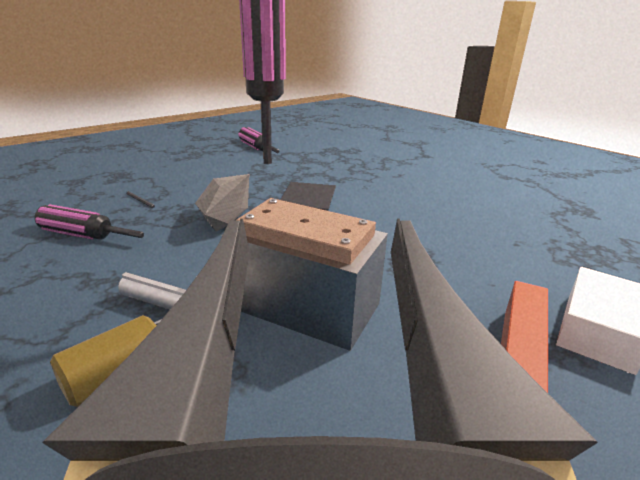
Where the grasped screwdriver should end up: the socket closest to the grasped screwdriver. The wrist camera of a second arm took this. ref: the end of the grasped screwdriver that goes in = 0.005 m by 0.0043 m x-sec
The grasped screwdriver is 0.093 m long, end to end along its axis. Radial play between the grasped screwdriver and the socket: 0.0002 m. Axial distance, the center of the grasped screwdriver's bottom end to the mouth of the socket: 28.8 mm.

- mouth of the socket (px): (266, 211)
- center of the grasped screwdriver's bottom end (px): (267, 163)
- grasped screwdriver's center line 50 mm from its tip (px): (264, 61)
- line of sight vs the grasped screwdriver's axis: 72°
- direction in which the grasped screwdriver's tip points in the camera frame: [-0.03, 0.88, 0.48]
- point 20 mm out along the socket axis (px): (264, 177)
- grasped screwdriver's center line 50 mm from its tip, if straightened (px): (264, 61)
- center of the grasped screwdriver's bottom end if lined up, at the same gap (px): (264, 162)
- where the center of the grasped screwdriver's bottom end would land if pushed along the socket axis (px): (269, 212)
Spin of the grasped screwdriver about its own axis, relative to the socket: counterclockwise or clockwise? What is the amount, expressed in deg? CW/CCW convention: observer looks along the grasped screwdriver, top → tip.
Hard to tell from this view: probably between 2° clockwise and 48° counterclockwise. A closer look or another angle would help.
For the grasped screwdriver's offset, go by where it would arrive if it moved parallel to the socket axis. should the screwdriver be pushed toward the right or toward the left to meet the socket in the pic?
toward the left
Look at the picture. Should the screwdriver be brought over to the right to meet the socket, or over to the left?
left
